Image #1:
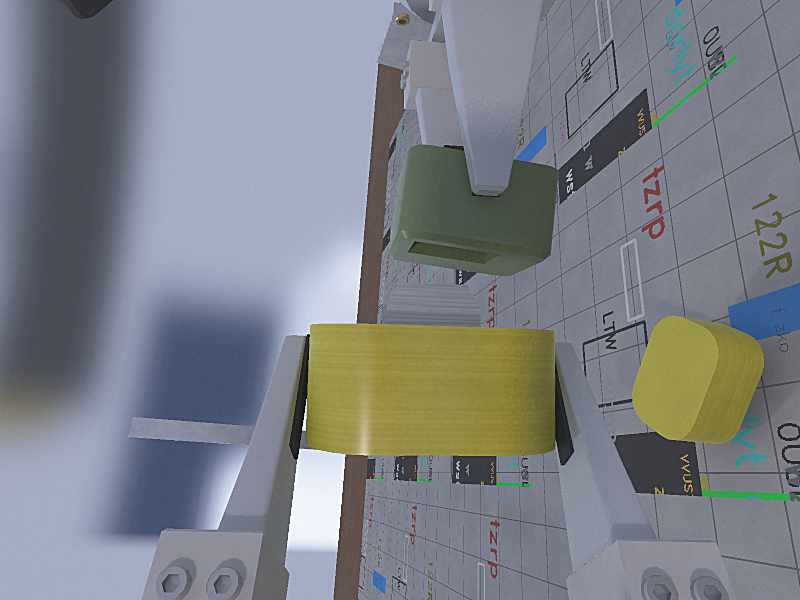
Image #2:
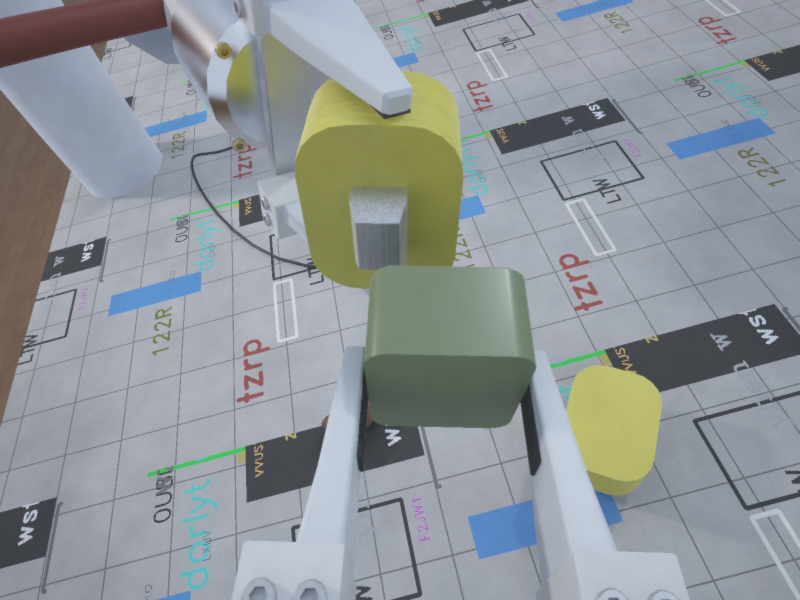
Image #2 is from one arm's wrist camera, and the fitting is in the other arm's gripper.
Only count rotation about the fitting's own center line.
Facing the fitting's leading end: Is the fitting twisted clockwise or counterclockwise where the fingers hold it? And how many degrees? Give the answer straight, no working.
counterclockwise, 6 degrees

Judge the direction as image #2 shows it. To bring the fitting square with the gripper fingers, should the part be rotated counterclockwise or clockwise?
clockwise

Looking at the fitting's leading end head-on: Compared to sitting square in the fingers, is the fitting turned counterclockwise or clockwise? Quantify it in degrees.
counterclockwise, 6 degrees
